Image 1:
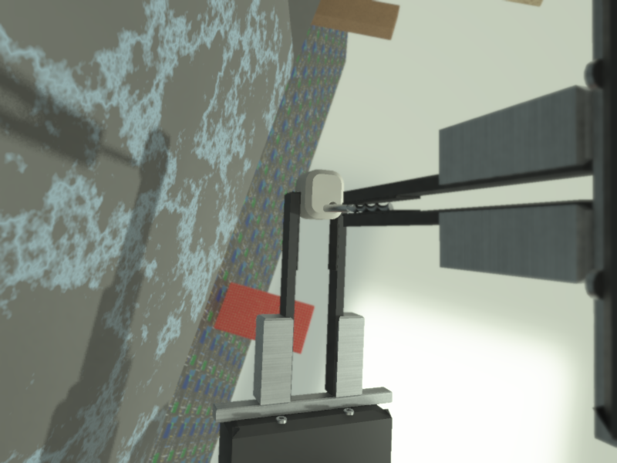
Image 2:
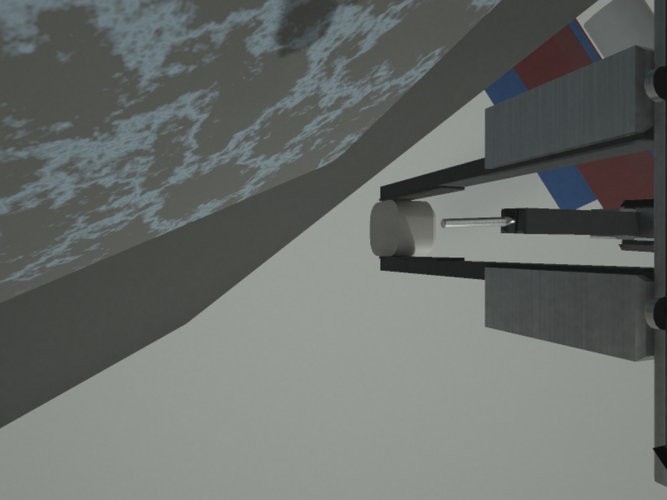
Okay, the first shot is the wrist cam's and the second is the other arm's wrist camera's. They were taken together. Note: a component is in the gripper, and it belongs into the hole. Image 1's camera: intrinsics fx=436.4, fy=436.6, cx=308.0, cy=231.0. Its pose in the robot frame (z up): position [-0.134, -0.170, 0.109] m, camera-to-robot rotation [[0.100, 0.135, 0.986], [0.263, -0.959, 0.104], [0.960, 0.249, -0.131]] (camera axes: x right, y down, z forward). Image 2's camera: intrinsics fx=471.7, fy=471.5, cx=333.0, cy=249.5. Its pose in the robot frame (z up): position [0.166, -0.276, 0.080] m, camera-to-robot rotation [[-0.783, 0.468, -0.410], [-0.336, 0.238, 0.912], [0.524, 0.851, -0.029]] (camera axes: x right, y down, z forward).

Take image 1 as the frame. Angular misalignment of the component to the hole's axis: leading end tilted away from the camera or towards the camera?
Away
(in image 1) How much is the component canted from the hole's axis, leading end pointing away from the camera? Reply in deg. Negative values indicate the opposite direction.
3.1
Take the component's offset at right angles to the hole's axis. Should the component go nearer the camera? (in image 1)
No
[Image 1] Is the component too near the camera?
Yes
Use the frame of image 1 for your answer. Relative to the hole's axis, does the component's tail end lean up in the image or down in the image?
Down
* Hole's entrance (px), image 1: (332, 206)
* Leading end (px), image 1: (326, 208)
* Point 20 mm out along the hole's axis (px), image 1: (352, 203)
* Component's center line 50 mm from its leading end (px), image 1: (379, 207)
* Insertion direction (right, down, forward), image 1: [-0.37, 0.00, 0.93]
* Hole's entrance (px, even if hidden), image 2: (430, 237)
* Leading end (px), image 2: (442, 223)
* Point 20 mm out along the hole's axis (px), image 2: (476, 238)
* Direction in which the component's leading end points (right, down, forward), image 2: [-0.95, 0.05, -0.30]
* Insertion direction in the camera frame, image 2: [-0.94, 0.00, -0.35]
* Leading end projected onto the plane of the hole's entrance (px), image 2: (432, 223)
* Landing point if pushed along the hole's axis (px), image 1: (322, 208)
